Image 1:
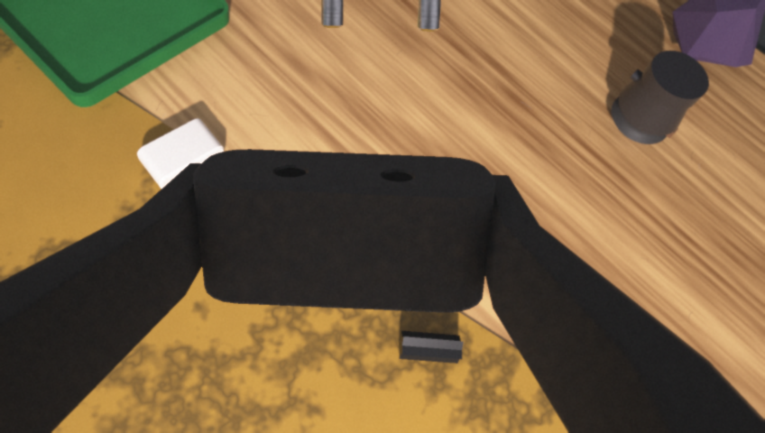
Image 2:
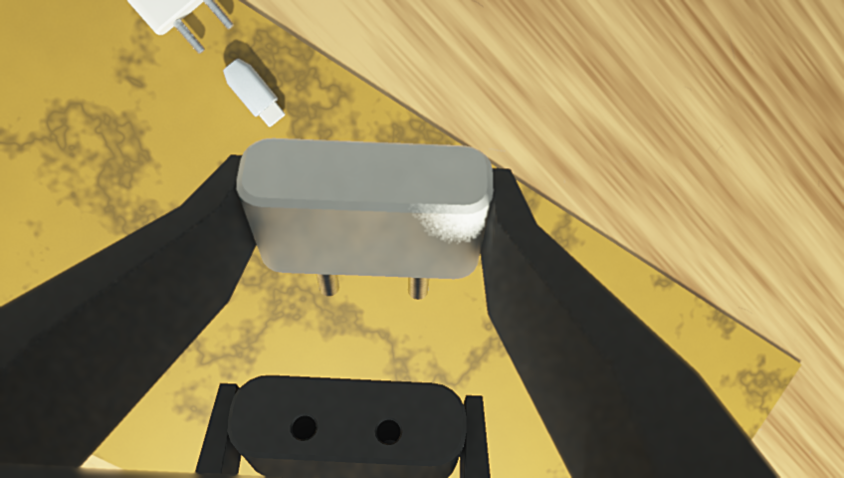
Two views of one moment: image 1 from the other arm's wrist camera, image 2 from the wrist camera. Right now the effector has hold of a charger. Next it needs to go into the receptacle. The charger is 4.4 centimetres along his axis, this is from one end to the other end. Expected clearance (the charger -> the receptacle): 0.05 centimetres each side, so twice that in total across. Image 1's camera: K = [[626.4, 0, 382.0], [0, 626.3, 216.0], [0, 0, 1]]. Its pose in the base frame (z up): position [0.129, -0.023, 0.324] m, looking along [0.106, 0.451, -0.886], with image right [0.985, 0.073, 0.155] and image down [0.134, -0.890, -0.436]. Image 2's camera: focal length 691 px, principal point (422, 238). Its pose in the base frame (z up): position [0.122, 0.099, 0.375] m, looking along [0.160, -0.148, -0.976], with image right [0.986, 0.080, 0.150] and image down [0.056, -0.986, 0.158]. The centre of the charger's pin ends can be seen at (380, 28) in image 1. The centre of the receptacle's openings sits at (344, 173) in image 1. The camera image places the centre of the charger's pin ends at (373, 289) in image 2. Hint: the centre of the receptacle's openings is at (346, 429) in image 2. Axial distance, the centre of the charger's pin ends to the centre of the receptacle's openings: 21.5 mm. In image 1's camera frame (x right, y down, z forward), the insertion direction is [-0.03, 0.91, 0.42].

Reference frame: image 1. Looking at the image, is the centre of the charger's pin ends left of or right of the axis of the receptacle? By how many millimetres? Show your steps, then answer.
Leading end at (380, 28), receptacle at (344, 173)
Gap along the axis ≈ 21.5 mm
Pushed straight in, it lands at (377, 133)
Its miss has a component of 32.3 px right
Scale that way ≈ 5.14 px/mm
Offset = 32.3 / 5.14 = 6.3 mm
=> Right, 6.3 mm

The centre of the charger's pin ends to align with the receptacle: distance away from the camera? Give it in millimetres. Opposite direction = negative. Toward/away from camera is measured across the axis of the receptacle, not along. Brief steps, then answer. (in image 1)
Image 1: leading end at (380, 28), receptacle at (344, 173)
Image 2: leading end at (373, 289), receptacle at (346, 429)
Let g be the gap along the axis, d the offset away from image 1's camera, and s the offset to the right in image 1
s ≈ 6.3 mm
In image 1 it looks 28.7 mm out along the axis: 0.93 g + 0.35 d - 0.01 s = 28.7
In image 2 it looks 26.4 mm out along the axis: 0.26 g + 0.93 d - 0.26 s = 26.4
Solving: g = 21.9 mm, d = 24.0 mm
=> -24.0

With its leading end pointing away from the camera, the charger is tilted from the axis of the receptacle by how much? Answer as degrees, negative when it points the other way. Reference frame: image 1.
0

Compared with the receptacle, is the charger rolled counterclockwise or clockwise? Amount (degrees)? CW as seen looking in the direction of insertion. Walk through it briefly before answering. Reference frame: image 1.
Across its leading end, its midline runs from (321, 26) to (438, 30)
Matched to the receptacle, that would run from (322, 26) to (438, 30)
So it's rolled about 1° counterclockwise
=> Counterclockwise, 1 degree

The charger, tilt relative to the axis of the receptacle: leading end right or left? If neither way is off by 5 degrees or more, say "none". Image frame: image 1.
none
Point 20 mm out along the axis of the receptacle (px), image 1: (344, 58)
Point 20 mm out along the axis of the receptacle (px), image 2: (339, 403)
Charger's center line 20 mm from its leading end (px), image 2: (370, 243)
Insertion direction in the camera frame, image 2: [-0.03, 0.50, 0.87]
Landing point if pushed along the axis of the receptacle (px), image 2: (376, 328)
